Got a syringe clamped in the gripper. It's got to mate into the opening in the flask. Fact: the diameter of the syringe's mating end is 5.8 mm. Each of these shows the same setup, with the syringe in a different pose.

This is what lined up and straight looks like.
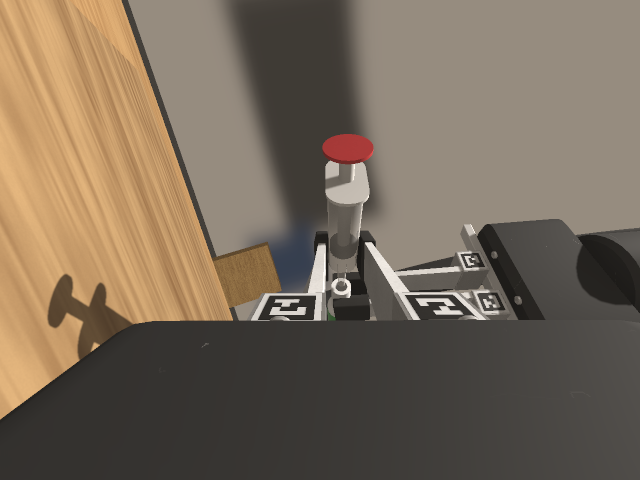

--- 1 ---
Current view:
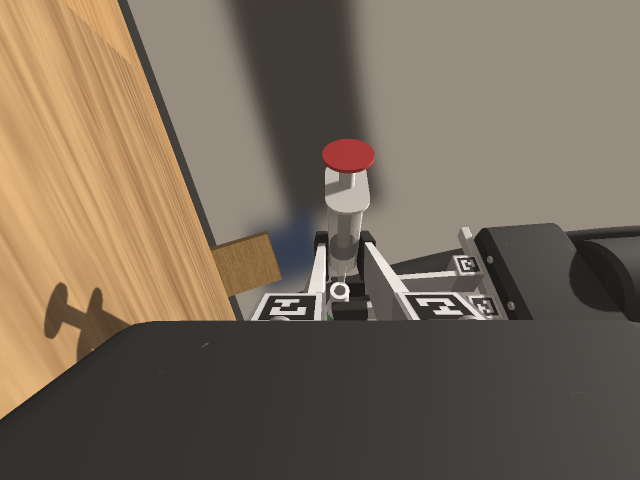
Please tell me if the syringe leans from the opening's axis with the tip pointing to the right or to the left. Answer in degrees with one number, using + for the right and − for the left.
0
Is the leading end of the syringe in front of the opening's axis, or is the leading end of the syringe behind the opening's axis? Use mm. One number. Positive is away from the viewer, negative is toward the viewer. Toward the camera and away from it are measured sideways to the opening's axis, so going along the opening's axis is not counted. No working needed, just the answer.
+2.2
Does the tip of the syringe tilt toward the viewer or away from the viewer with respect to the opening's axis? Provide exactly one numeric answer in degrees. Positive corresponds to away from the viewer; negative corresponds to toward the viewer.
+1
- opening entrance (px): [339, 290]
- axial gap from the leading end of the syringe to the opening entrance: 8.8 mm

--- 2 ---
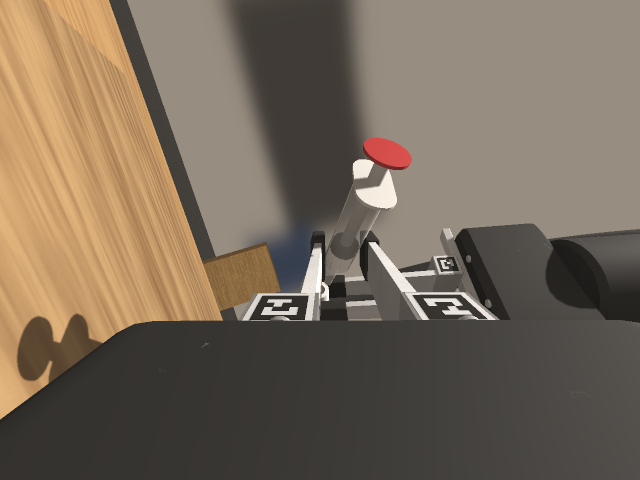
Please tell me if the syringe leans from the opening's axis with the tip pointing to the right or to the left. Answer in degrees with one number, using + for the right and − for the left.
-15
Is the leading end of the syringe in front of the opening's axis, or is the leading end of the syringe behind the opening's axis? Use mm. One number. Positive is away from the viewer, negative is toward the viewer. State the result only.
-0.4
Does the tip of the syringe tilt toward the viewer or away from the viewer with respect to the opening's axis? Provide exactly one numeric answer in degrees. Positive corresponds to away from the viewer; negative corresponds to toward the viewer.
+1
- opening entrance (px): [319, 289]
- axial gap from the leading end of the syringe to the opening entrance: 9.2 mm

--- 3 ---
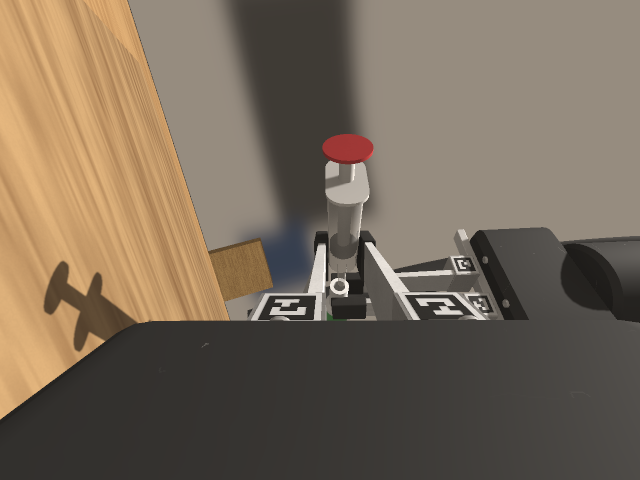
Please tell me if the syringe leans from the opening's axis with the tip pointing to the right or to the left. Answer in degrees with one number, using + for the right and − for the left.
+2
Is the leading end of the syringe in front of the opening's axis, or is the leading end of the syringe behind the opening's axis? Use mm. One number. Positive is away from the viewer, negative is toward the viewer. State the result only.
-3.7
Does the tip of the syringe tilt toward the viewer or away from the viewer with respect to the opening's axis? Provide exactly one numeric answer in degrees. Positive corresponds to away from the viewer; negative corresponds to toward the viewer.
0
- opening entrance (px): [339, 285]
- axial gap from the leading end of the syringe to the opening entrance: 9.5 mm

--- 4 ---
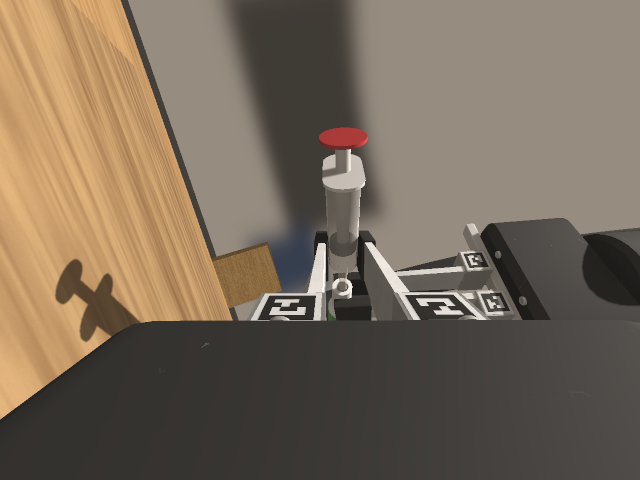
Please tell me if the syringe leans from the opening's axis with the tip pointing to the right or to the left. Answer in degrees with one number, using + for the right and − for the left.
+2
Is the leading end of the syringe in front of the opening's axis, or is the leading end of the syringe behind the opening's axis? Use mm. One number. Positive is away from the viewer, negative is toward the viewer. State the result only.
-1.9
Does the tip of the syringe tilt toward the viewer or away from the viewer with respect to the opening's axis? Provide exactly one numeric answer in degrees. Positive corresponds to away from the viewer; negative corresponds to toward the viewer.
-7
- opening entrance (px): [342, 286]
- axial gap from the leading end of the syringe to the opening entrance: 1.5 mm

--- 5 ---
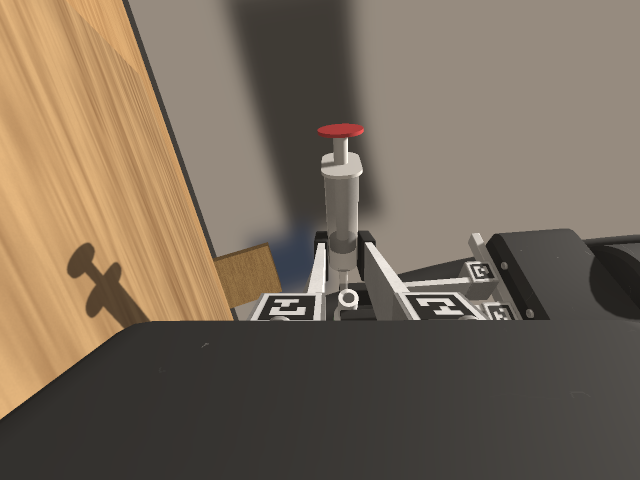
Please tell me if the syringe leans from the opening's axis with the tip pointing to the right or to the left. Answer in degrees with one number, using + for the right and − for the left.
+4
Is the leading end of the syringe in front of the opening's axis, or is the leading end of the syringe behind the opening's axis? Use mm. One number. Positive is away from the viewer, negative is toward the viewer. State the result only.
-0.7
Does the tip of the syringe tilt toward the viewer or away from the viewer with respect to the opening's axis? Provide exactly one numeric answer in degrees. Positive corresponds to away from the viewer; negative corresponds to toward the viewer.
-14
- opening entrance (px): [348, 297]
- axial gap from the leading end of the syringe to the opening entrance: 7.8 mm

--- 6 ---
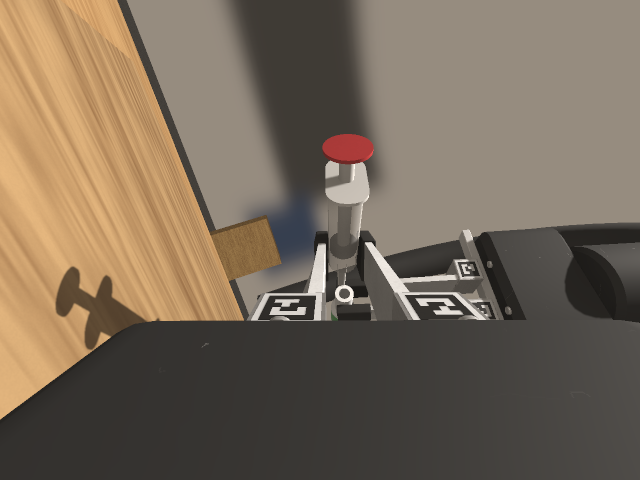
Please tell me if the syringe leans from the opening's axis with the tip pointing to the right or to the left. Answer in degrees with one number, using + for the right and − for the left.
+1
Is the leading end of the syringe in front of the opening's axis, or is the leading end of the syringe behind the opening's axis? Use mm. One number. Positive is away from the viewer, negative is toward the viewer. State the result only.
-1.0
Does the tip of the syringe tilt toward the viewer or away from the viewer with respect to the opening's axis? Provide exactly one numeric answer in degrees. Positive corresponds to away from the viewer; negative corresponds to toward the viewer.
-6
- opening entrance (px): [344, 293]
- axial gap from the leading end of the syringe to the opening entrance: 17.5 mm

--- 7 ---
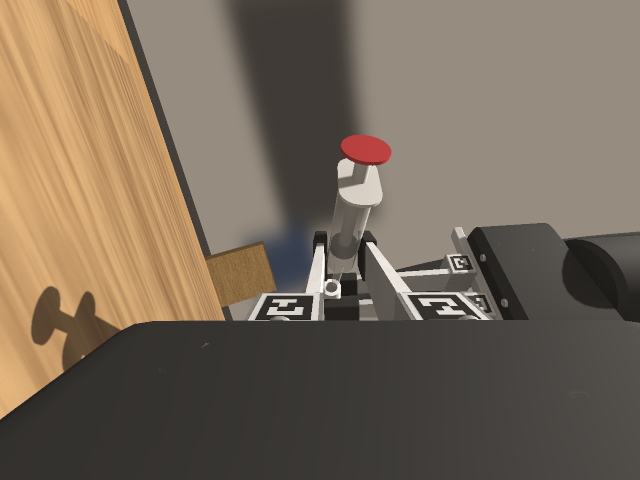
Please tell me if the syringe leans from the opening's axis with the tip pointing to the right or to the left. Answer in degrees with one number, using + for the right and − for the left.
-5
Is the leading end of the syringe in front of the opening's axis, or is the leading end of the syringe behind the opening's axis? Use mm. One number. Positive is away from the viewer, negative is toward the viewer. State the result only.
+0.5
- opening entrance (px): [331, 287]
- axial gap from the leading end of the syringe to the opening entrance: 4.3 mm
